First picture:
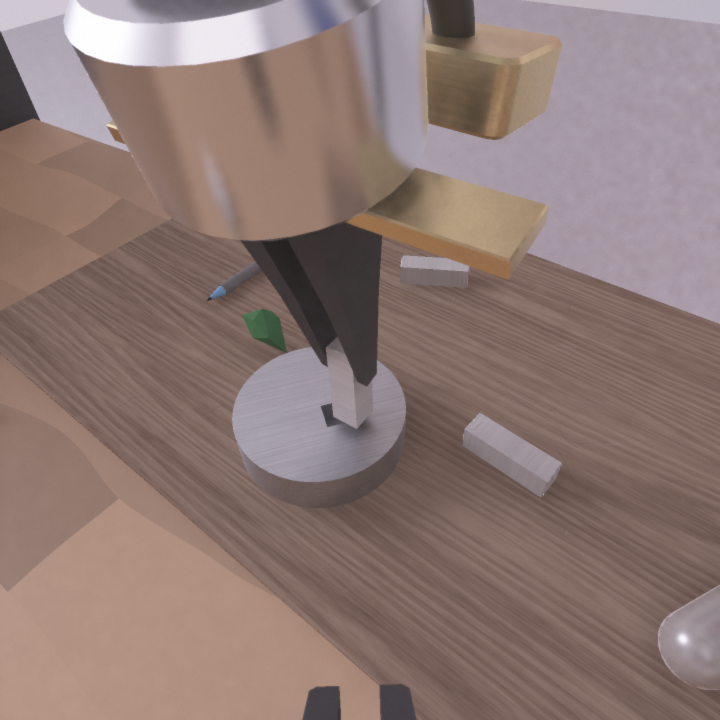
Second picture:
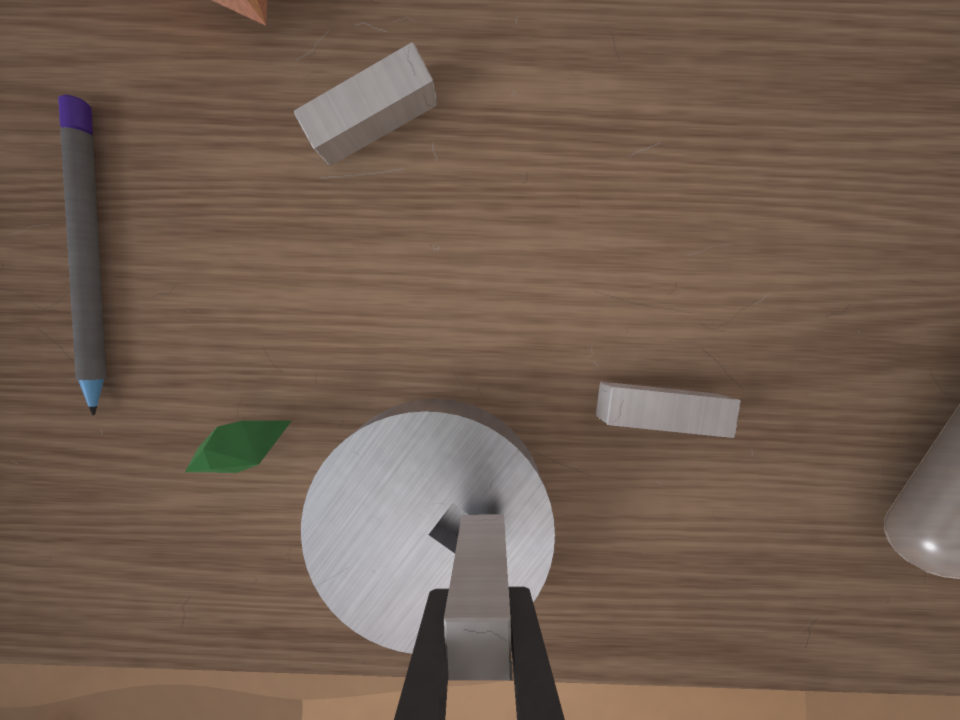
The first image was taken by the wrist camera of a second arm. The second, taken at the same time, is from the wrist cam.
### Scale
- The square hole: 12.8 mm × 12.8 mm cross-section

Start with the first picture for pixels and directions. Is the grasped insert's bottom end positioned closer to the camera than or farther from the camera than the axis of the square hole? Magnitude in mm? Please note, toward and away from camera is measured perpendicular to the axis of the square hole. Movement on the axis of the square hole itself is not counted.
4.6 mm closer
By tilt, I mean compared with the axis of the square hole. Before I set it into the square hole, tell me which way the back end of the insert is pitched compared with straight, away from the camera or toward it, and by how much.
Away from the camera by 2°
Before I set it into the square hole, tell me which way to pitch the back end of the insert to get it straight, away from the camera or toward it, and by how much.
Toward the camera by 2°
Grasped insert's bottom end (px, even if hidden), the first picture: (353, 414)
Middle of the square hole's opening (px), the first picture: (337, 412)
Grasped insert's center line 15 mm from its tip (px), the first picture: (351, 391)
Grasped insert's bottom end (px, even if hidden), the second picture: (483, 534)
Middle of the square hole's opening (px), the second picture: (457, 530)
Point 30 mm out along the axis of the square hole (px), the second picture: (448, 600)
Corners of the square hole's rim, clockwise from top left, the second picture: (452, 502), (485, 526), (461, 558), (428, 534)
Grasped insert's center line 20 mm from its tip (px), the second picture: (481, 576)
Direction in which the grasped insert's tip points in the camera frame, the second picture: [0.03, -0.06, 1.00]
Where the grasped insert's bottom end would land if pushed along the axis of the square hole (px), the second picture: (483, 527)
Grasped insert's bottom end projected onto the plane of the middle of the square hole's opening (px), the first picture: (353, 419)
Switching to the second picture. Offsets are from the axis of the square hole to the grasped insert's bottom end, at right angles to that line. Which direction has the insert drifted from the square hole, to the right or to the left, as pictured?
It has drifted to the right.
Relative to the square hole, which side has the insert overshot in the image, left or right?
Right
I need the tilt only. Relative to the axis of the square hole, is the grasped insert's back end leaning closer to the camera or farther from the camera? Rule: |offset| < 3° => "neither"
neither
